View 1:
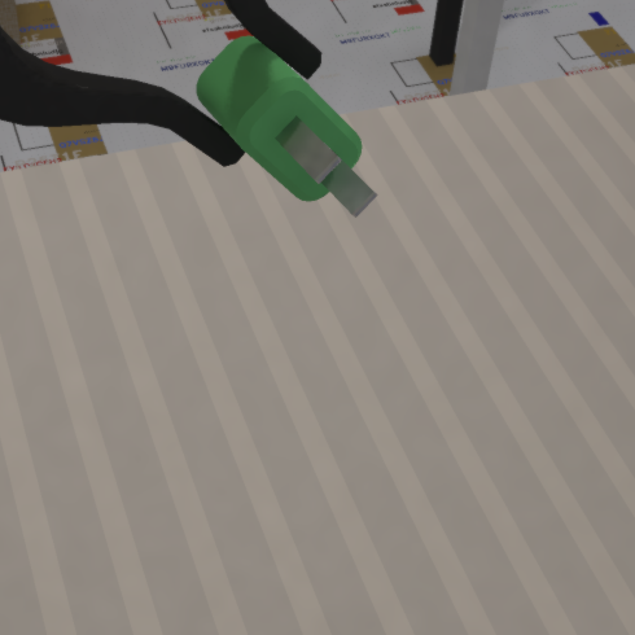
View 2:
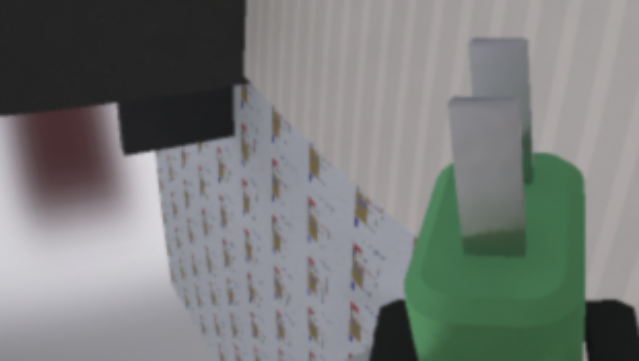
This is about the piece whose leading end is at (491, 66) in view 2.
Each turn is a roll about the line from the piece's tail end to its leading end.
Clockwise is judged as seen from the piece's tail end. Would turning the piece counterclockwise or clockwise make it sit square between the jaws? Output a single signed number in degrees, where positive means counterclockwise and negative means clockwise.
-5
